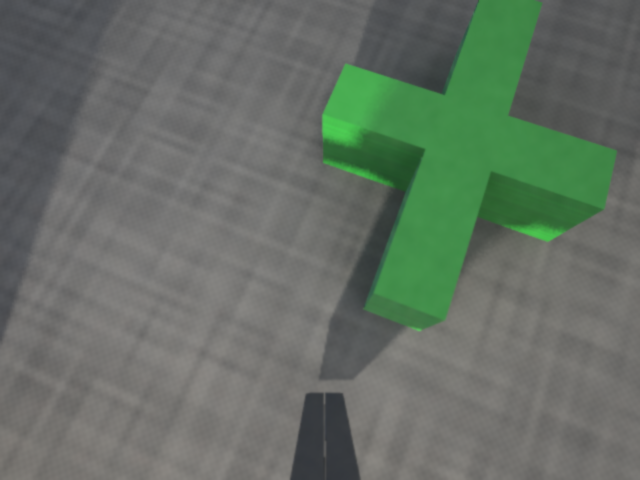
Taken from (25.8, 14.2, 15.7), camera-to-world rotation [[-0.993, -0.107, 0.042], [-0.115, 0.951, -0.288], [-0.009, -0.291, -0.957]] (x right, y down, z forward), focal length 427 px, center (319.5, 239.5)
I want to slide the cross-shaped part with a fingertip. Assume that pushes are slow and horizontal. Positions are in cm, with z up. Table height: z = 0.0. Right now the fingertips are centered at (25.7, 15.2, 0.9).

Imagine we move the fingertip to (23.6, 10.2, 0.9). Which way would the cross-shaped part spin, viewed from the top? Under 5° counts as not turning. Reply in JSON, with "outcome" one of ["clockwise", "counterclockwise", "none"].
{"outcome": "none"}

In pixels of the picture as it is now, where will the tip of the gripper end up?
(398, 261)

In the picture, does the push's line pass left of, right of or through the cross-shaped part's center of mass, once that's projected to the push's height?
Through it
